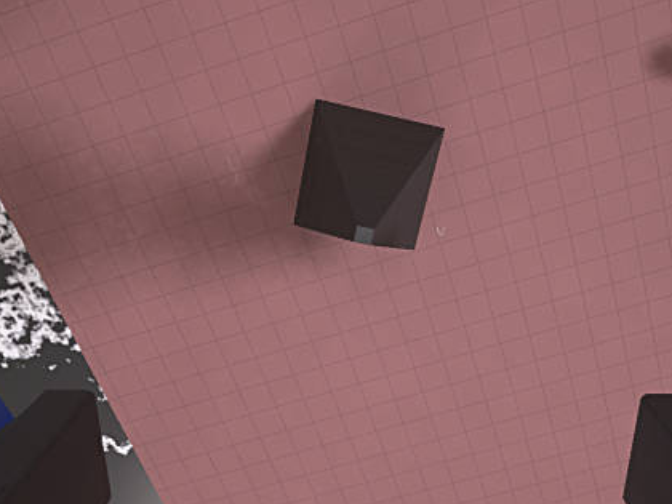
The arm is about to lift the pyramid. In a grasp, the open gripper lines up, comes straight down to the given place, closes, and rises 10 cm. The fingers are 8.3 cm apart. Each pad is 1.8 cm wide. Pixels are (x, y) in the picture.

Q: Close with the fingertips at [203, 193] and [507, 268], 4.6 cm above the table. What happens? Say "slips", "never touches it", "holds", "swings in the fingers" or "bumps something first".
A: holds
